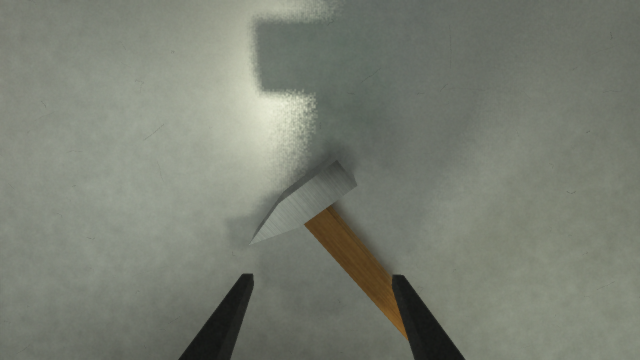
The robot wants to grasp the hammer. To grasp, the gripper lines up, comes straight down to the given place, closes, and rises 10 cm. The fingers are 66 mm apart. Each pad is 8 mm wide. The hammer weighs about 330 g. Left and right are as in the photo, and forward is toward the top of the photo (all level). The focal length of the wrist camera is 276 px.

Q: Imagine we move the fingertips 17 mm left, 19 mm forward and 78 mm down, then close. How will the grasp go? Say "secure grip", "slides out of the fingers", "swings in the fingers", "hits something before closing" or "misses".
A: hits something before closing

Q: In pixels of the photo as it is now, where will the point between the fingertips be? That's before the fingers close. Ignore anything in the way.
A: [300, 186]
